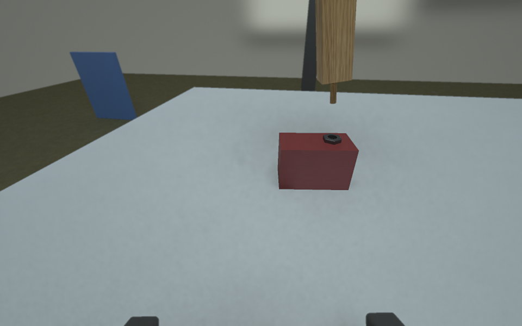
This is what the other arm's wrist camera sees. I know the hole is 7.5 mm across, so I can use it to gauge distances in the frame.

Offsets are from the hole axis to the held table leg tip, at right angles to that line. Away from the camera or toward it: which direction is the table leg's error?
Away from the camera.

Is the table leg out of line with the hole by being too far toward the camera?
No

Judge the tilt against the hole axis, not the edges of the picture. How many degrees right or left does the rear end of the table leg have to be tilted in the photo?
8° right.

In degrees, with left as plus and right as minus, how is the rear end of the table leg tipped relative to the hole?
+8°

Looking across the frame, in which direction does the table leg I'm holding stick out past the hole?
To the left.

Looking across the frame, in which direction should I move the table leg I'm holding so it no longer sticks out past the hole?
To the right.

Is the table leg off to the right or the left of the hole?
It's off to the left.
